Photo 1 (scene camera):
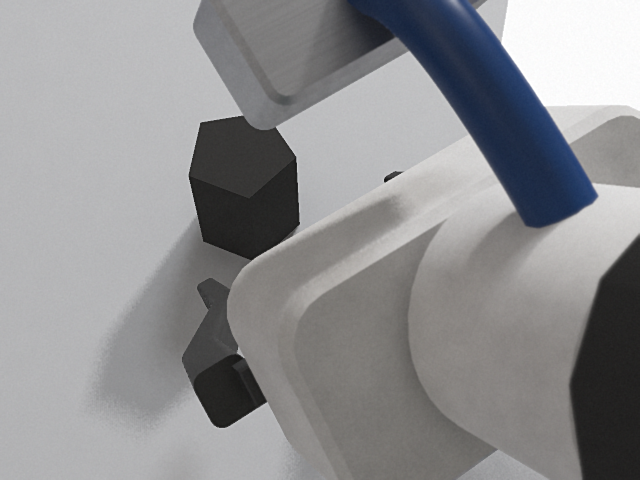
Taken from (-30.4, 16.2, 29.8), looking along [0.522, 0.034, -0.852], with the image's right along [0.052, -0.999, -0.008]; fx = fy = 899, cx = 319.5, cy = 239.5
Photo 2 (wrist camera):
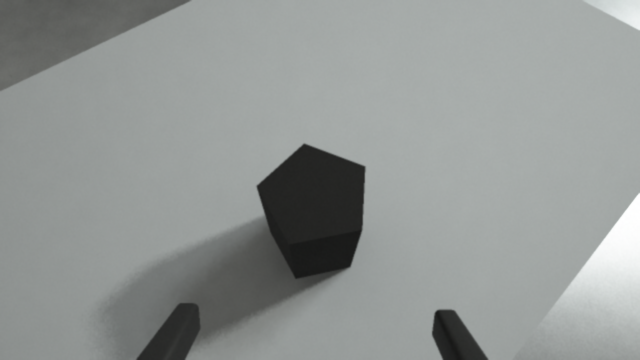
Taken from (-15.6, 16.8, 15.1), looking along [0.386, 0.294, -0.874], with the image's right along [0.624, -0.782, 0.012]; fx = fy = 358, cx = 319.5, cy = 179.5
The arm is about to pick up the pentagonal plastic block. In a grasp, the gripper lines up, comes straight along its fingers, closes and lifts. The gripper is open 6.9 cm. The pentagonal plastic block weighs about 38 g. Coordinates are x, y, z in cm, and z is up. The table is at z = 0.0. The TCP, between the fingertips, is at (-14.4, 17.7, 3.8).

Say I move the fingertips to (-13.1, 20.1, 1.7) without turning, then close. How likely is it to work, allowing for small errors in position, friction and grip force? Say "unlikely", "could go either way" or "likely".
could go either way

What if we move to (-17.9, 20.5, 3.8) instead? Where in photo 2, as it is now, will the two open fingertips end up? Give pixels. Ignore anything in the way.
(37, 352) and (282, 358)
